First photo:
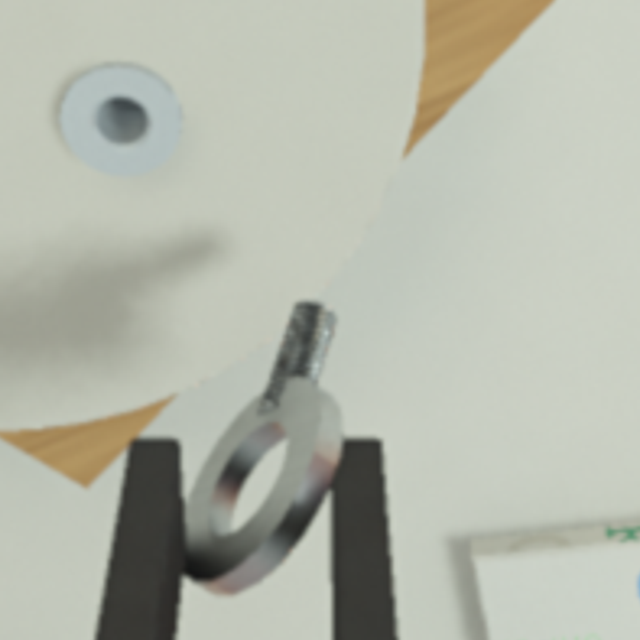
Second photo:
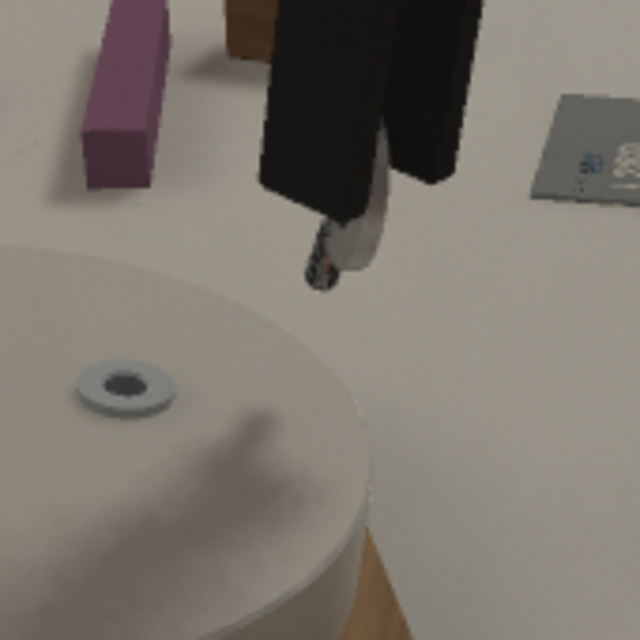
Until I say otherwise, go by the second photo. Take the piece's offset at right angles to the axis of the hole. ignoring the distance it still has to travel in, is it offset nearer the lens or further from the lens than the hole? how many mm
further from the lens, 7.4 mm

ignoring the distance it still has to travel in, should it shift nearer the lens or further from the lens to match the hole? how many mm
nearer the lens, 7.4 mm

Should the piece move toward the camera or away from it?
toward

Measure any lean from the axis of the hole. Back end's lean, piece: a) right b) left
a

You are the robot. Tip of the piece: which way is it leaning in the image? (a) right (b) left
b

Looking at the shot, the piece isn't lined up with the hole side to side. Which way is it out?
Right

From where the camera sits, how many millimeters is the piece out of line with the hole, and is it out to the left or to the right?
25.0 mm, to the right

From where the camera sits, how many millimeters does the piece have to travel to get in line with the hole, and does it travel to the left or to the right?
25.0 mm, to the left

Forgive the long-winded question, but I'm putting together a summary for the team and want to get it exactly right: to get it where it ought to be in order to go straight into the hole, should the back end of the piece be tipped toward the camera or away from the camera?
Away

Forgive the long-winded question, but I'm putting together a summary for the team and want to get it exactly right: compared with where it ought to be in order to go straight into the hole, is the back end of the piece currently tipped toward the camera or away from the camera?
Toward

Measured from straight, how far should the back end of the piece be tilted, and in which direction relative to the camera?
27°, away from the camera
